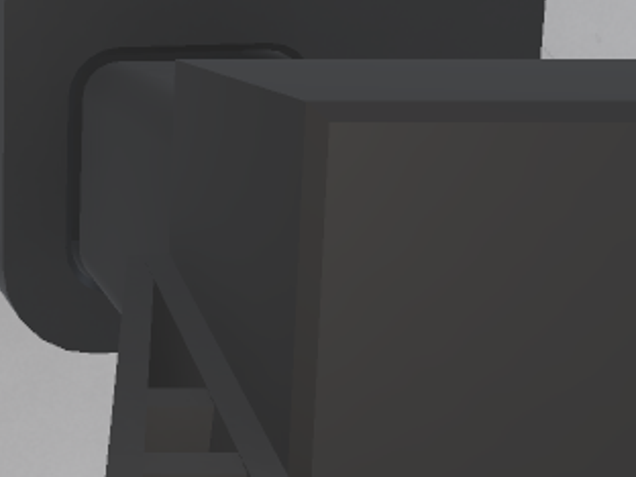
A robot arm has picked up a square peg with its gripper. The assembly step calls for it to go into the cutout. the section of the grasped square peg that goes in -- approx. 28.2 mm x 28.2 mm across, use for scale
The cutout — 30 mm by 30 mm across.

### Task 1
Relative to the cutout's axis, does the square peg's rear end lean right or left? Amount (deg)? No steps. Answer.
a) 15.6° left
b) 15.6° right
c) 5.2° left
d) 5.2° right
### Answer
c

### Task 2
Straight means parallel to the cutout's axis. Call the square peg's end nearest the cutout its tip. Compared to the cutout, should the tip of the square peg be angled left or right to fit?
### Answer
Left.

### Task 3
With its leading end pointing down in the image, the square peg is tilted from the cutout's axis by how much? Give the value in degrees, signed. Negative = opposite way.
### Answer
3.9

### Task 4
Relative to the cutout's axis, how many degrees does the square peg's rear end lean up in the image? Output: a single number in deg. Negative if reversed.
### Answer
3.9

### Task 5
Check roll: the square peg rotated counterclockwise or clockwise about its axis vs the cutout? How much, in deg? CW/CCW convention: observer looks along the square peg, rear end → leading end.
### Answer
clockwise, 1.2°

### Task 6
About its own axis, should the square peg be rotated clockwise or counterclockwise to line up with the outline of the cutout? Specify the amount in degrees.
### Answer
counterclockwise, 1.2°

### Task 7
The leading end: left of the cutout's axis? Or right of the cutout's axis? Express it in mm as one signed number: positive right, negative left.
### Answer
0
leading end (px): (192, 173)
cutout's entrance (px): (189, 169)
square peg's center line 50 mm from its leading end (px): (307, 245)
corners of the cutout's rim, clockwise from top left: (76, 56), (309, 49), (298, 278), (72, 287)
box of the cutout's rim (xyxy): [72, 49, 309, 287]
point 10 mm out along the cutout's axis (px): (215, 186)
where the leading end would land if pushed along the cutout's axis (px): (187, 169)
